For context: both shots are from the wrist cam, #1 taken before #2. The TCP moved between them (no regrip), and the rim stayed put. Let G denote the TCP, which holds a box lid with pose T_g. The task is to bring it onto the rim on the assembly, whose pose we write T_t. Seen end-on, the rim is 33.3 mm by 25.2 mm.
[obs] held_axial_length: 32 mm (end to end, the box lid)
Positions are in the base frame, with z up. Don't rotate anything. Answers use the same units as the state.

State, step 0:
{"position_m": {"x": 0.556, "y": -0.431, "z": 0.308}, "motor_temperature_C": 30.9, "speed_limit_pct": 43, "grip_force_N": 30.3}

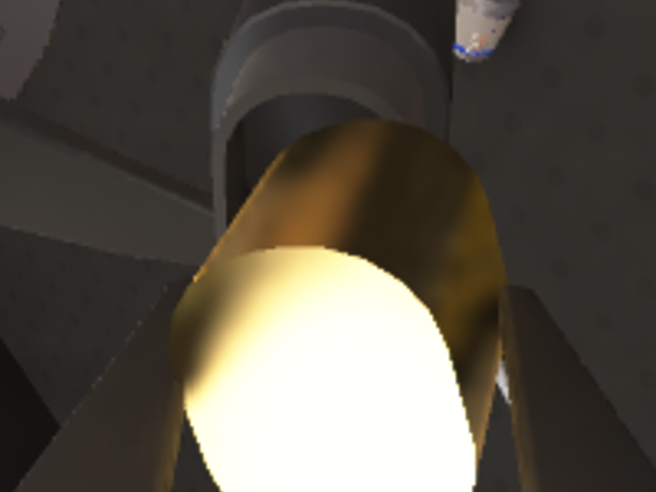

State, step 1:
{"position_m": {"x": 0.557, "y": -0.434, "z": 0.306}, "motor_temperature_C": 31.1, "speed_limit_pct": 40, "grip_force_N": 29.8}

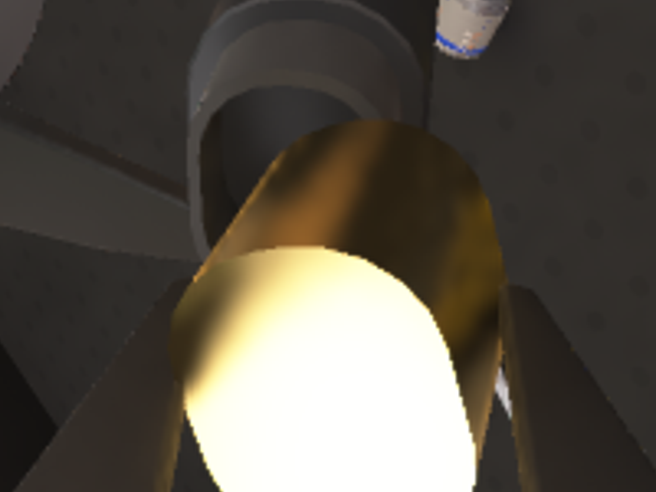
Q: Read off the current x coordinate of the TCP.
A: 0.557
